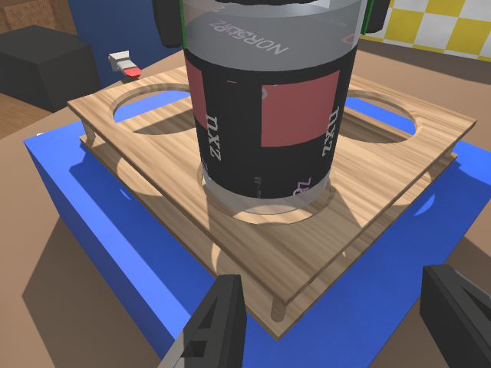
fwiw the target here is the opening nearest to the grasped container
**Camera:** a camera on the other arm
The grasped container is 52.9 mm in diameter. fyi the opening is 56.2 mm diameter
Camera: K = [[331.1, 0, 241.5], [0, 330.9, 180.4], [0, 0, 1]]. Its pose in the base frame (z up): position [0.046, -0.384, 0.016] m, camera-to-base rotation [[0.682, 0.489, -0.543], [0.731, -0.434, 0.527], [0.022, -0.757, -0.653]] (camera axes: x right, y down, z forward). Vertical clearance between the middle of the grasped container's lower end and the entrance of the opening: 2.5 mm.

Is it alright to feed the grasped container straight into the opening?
No. Swing the grasped container's tail end 2.6° to the right and 4.9° away from the viewer, pivoting on its lower end. Then slide it straight in.

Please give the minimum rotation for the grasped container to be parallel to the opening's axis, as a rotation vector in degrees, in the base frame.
[-5, -1, 0]

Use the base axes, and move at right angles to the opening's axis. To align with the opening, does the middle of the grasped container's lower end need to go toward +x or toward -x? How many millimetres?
+x, 0.1 mm

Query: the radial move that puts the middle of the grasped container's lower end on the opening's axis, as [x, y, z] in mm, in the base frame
[0.1, 0.7, 0.0]

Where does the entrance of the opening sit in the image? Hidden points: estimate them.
[266, 173]

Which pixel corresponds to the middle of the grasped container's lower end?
[265, 169]

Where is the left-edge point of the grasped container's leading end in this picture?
[209, 166]

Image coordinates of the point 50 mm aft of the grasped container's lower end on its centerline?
[268, 56]

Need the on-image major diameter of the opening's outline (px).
130 px

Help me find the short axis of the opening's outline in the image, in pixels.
83 px

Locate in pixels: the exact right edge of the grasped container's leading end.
[323, 172]

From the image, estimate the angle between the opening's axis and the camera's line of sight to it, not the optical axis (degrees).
50.7°

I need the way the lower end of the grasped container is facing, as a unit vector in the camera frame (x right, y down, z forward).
[0.03, 0.70, 0.71]

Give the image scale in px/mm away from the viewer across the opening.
1.5

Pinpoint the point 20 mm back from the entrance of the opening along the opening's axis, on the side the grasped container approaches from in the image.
[269, 134]

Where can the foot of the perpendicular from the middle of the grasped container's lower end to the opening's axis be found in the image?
[266, 169]

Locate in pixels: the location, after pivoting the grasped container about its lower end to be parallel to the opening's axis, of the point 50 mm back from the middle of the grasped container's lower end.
[275, 51]

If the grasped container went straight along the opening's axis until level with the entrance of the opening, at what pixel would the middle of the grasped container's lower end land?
[265, 174]
